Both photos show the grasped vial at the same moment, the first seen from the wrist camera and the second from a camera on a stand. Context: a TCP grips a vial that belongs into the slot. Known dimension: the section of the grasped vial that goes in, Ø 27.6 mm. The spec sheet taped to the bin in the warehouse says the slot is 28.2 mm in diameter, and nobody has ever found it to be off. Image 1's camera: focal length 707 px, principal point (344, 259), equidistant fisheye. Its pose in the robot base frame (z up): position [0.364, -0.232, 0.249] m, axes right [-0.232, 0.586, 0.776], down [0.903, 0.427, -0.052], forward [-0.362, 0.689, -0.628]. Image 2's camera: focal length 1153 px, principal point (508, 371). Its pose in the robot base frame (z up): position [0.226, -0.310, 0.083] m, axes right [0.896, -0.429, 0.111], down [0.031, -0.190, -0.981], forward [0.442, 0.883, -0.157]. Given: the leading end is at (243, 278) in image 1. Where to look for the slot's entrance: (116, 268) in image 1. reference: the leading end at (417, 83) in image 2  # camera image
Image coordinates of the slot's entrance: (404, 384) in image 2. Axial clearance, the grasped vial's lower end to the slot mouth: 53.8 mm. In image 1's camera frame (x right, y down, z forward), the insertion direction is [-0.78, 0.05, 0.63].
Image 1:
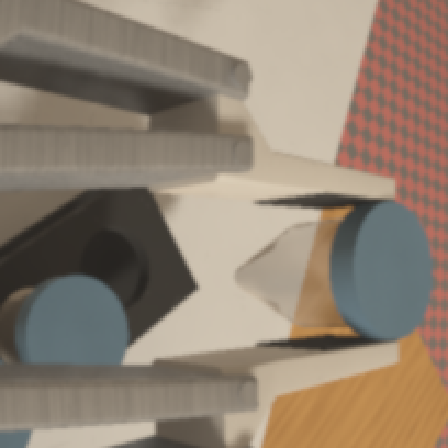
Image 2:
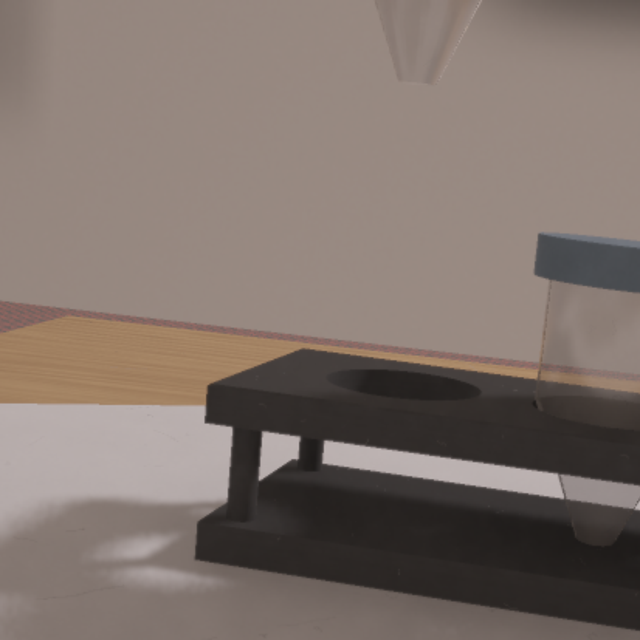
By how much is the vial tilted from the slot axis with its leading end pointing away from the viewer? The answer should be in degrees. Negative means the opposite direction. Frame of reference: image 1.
0.0

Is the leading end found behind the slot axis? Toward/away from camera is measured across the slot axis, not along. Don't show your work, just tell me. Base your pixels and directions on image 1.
Yes
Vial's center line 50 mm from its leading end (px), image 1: (384, 270)
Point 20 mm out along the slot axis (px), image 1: (149, 266)
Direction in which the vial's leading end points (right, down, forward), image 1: [-0.78, 0.05, 0.63]
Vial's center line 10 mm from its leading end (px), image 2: (422, 27)
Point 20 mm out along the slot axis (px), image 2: (415, 274)
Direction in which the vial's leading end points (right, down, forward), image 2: [-0.11, 0.98, 0.16]
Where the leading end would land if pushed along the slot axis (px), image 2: (389, 373)
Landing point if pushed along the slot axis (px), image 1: (138, 283)
